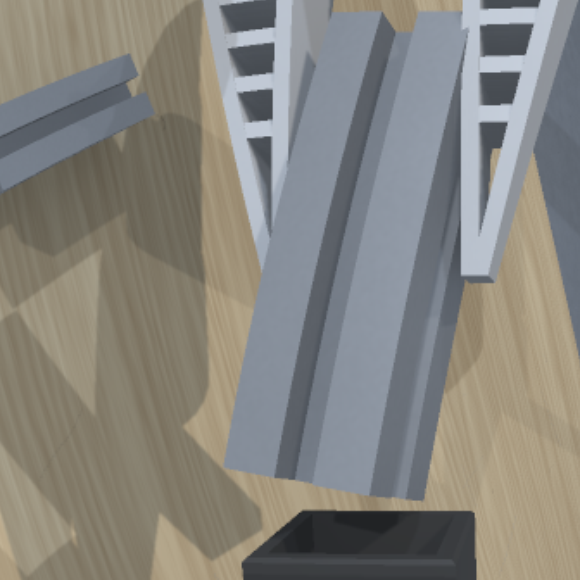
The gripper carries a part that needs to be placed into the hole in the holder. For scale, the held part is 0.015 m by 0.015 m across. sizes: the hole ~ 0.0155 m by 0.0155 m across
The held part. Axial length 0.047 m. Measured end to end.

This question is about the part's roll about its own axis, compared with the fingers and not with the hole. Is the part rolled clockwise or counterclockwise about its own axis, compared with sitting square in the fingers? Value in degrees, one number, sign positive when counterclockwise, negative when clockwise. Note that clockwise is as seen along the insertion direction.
-7

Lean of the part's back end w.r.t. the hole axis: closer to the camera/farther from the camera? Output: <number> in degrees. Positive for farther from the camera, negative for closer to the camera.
+10

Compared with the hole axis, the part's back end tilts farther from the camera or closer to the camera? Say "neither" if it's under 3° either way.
farther

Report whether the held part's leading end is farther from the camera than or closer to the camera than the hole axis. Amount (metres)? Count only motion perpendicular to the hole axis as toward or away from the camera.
0.0010 m farther

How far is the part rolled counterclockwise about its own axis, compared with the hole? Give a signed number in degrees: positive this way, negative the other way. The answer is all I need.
-11

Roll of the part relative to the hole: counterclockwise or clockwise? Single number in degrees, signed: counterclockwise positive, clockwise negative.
-11

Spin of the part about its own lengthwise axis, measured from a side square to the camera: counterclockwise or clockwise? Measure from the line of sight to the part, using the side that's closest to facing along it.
clockwise

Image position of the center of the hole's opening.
(367, 532)

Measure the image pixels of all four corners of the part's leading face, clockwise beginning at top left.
(223, 467), (294, 476), (423, 501), (369, 496)

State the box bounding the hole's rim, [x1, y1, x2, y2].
[267, 513, 455, 554]

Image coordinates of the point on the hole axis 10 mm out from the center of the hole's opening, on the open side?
(363, 429)

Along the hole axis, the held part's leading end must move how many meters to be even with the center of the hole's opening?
0.0046 m

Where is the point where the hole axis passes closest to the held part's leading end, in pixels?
(365, 485)

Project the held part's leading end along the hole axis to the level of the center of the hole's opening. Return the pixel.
(330, 531)

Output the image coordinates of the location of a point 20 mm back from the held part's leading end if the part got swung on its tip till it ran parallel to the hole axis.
(321, 276)
